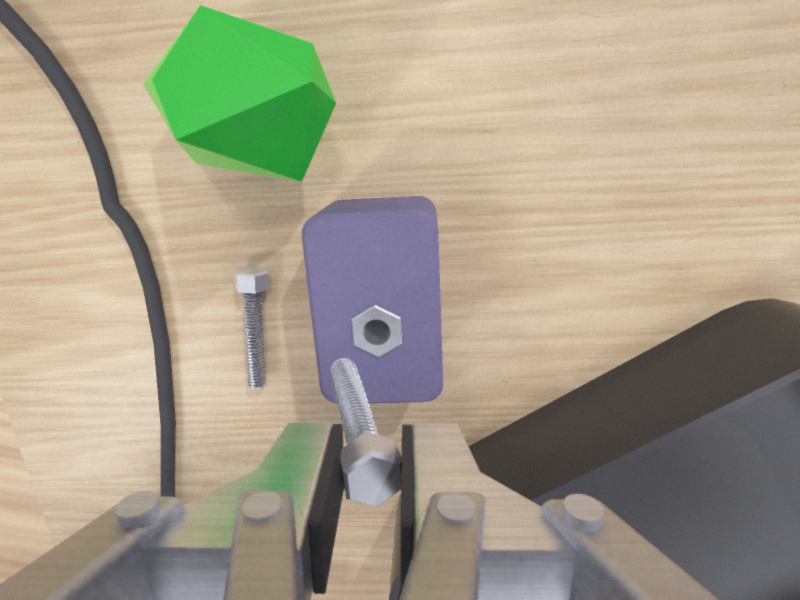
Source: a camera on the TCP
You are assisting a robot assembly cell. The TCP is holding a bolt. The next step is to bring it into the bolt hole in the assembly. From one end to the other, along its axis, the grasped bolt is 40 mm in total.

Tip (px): (343, 369)
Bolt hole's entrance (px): (376, 332)
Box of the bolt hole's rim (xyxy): [362, 319, 390, 345]
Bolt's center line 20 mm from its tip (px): (356, 414)
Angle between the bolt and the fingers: 14 degrees
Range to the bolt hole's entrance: 12.8 cm
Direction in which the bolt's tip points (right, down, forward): [-0.23, -0.31, 0.92]
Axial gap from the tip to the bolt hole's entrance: 16.1 mm
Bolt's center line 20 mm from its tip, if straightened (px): (326, 416)
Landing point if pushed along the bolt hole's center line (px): (353, 341)
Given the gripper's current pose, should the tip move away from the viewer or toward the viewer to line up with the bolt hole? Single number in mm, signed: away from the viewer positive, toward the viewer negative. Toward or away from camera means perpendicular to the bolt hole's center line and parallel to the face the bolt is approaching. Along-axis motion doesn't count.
-4.4
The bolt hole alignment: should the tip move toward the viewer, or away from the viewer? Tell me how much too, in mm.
Toward, 4.4 mm
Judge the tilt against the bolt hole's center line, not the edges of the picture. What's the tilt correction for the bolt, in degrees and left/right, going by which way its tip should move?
16° right
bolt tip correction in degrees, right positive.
16
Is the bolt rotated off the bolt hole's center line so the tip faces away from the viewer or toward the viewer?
Away
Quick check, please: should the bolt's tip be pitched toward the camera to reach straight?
Yes
